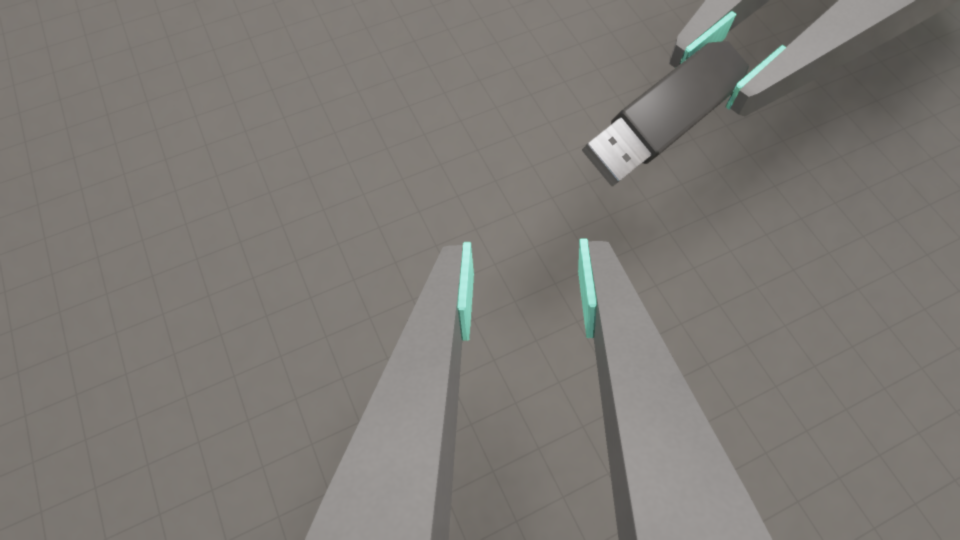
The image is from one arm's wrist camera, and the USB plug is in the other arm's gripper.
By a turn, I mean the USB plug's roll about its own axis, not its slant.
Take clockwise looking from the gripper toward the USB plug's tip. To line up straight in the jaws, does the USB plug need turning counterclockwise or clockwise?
Clockwise
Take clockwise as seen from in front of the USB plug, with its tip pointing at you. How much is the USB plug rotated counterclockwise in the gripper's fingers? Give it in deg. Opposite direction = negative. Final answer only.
-18
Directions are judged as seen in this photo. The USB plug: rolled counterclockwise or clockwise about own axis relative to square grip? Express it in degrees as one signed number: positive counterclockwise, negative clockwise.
-18
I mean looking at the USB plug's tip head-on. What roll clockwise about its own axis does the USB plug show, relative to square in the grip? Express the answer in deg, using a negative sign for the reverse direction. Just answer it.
18
